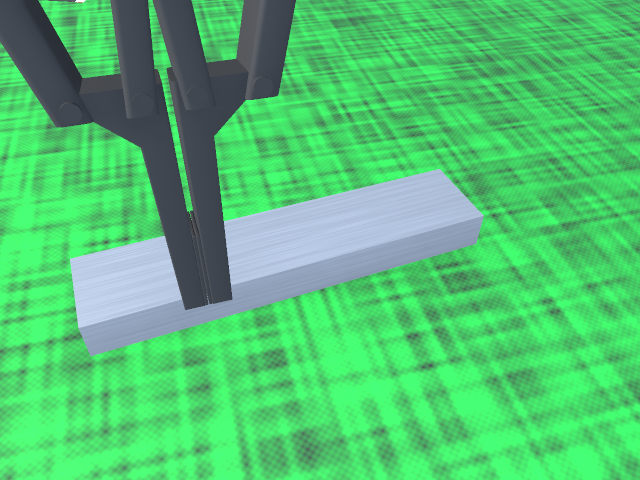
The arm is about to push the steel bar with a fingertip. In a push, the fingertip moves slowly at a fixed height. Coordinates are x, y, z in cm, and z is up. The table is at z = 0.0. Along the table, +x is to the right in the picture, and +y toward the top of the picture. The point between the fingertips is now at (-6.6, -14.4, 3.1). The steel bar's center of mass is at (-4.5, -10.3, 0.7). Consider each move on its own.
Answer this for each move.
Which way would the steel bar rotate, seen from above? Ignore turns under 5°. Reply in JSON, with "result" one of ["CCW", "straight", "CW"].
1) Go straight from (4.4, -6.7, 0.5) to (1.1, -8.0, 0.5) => {"result": "straight"}
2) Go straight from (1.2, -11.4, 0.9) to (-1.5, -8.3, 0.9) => {"result": "CCW"}
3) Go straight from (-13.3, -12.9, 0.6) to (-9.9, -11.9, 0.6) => {"result": "straight"}
